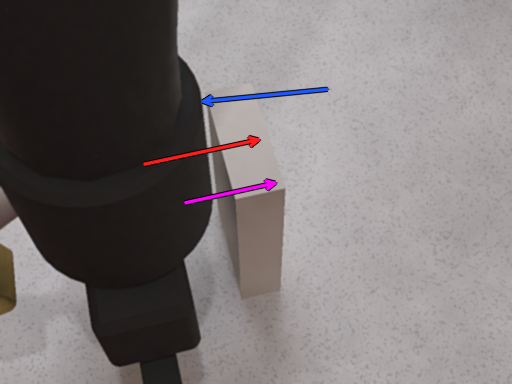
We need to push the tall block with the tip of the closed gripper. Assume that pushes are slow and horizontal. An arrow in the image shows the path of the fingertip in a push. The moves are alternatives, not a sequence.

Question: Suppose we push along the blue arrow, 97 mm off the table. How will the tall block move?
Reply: It starts to tip over.

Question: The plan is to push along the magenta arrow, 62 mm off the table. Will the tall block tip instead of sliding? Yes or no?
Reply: Yes
